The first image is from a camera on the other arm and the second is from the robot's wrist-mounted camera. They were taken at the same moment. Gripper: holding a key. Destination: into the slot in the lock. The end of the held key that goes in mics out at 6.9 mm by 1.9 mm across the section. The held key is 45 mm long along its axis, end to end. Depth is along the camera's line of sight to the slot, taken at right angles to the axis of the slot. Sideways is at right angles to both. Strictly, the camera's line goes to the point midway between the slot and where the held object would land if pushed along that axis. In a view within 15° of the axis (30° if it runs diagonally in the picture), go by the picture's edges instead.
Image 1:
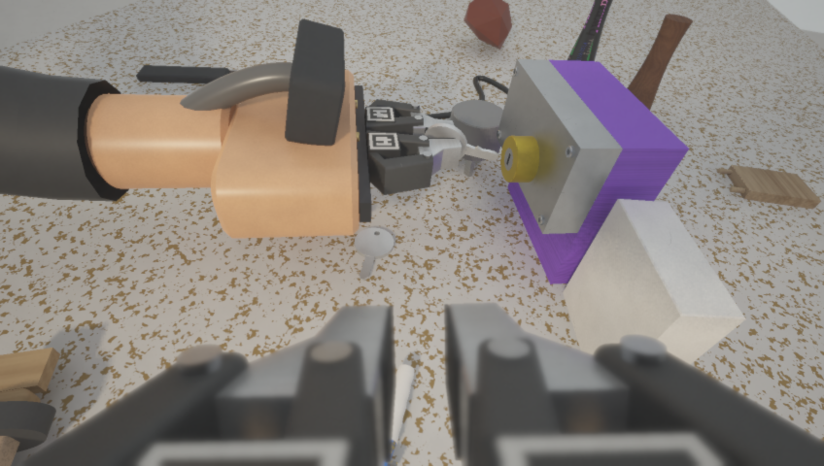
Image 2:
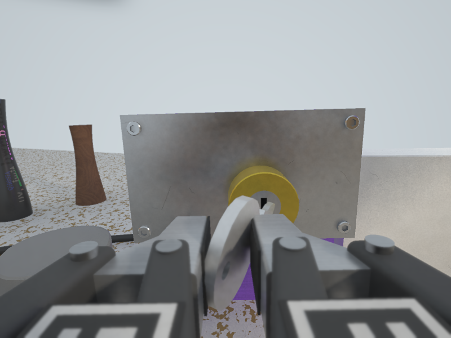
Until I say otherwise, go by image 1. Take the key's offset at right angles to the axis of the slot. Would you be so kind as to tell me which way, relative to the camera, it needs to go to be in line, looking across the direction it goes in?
Away from the camera
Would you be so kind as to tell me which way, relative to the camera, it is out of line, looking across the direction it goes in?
Toward the camera
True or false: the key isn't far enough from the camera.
True
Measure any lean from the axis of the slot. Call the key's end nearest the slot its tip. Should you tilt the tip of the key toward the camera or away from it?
away
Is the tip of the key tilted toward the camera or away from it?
toward
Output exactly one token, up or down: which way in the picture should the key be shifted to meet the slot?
down
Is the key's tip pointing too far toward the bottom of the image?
Yes
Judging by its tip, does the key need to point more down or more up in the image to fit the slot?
up
